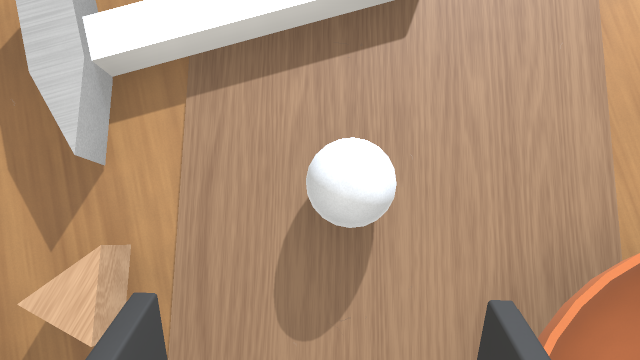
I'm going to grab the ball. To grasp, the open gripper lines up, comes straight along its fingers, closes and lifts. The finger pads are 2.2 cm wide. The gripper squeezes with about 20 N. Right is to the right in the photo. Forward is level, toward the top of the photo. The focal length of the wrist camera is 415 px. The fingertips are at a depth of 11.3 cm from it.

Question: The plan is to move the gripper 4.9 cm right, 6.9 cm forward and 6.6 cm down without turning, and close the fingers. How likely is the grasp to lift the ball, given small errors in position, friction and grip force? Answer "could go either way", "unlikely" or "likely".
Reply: unlikely
